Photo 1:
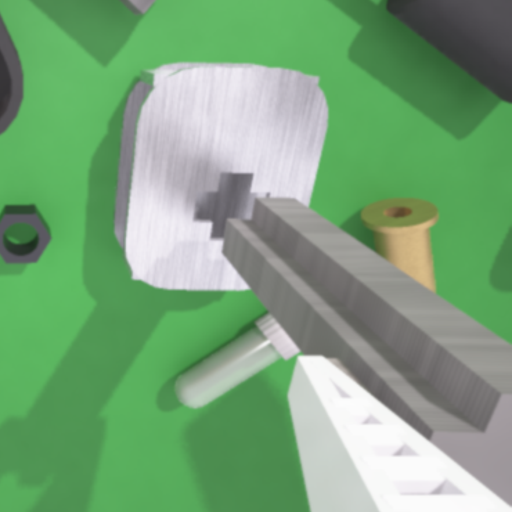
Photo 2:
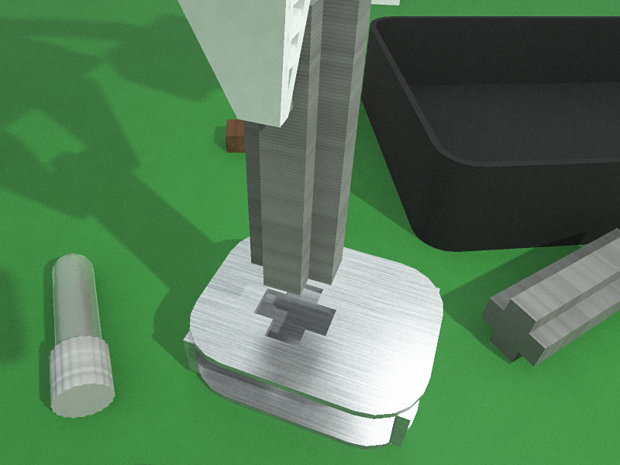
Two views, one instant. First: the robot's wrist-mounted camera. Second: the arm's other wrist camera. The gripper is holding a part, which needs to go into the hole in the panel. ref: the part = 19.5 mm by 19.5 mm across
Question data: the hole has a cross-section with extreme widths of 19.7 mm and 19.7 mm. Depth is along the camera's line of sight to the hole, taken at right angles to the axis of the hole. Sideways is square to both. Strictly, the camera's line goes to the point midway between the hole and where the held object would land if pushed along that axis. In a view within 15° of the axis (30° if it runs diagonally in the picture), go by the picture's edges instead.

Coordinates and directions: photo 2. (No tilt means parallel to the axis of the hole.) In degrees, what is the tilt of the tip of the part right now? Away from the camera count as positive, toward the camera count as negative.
-2°
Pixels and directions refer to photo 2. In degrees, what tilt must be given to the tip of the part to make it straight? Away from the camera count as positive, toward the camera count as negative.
+2°
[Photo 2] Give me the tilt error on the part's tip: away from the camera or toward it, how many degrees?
Toward the camera, 2°
